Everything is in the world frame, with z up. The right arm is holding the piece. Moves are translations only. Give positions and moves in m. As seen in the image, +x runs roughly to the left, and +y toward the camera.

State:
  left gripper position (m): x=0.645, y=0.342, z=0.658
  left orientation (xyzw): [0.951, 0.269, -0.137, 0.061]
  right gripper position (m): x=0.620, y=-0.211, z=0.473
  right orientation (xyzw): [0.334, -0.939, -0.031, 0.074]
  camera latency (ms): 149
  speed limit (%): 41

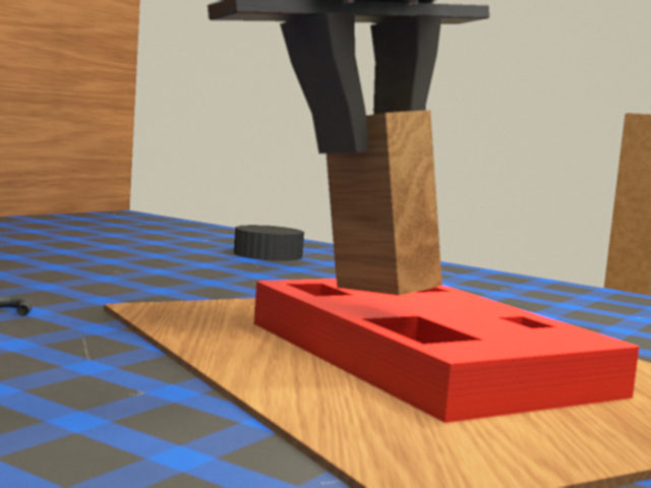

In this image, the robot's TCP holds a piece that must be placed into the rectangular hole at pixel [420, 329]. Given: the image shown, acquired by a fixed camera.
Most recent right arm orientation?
[0.334, -0.939, -0.031, 0.074]
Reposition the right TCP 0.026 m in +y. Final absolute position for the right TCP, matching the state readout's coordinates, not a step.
x=0.620, y=-0.185, z=0.473
